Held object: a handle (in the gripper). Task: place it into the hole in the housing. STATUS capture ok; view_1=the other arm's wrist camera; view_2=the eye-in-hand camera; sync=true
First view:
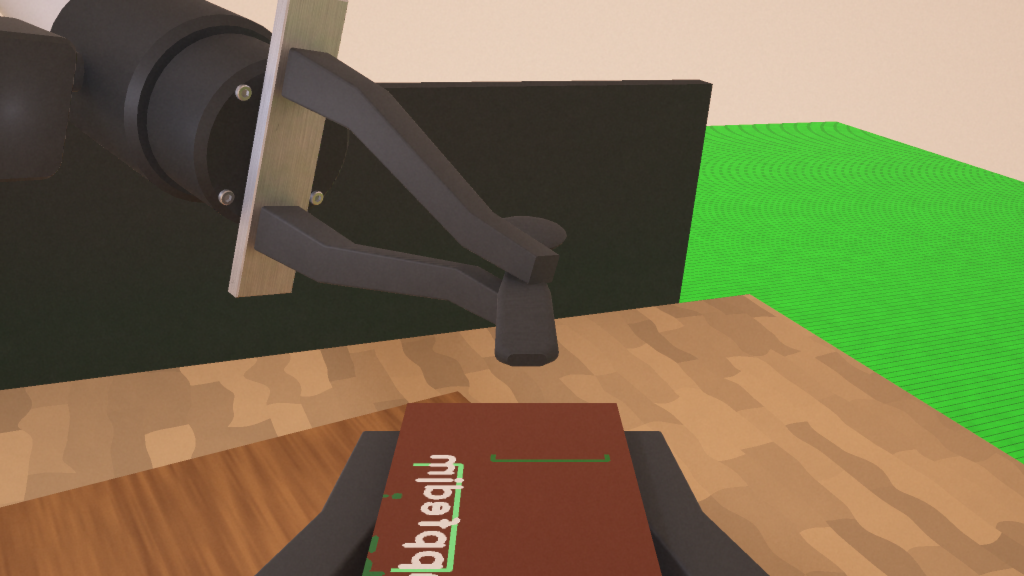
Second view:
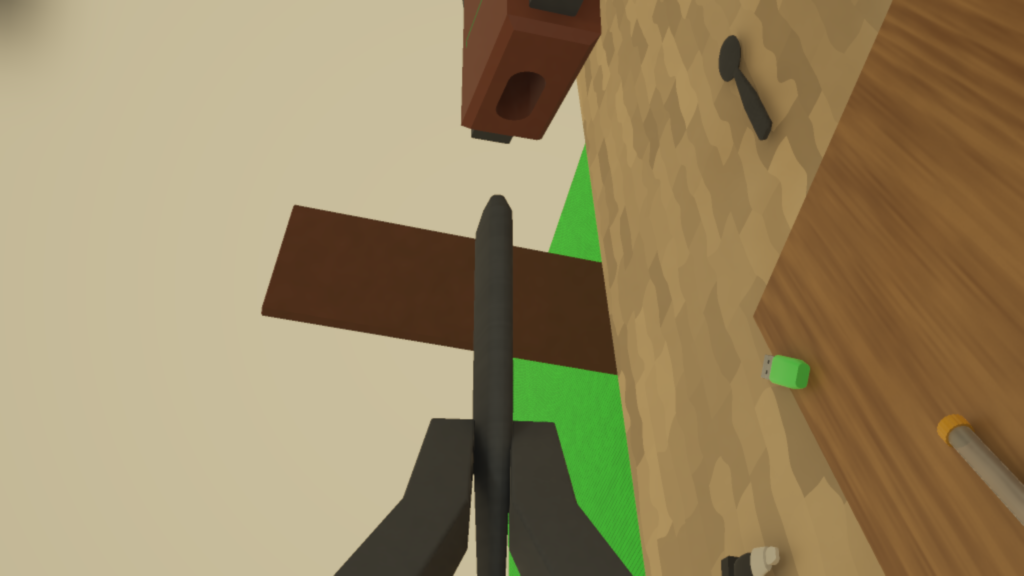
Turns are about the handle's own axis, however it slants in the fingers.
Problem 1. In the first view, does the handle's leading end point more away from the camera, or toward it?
toward
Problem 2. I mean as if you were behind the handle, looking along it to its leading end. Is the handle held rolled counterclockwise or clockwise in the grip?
clockwise
